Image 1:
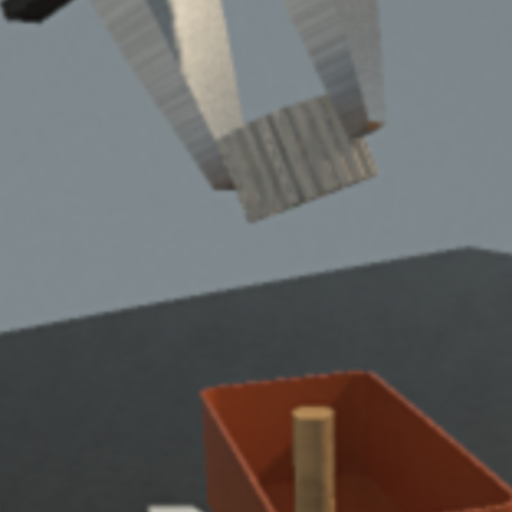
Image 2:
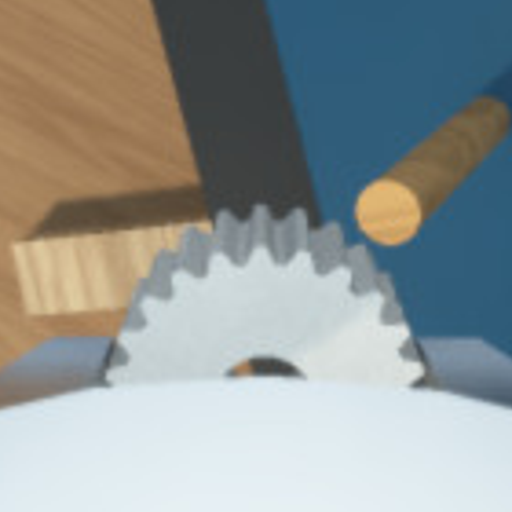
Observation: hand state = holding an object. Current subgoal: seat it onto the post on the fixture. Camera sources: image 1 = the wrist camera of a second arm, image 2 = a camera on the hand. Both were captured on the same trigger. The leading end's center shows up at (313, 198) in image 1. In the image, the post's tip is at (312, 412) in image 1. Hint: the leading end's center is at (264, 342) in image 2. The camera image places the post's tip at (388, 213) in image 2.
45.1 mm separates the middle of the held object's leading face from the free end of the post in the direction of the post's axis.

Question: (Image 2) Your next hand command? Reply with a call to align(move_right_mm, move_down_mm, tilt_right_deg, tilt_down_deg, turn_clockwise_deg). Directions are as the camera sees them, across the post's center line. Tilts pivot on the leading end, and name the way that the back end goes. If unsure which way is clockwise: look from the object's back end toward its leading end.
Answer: align(1.2, -2.7, -19, 3, 0)
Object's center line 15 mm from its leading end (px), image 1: (286, 130)
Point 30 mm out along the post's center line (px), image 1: (306, 273)
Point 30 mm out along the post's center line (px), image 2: (320, 277)
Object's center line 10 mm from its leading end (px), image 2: (264, 374)
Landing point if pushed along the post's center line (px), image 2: (378, 232)
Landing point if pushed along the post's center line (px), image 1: (323, 409)
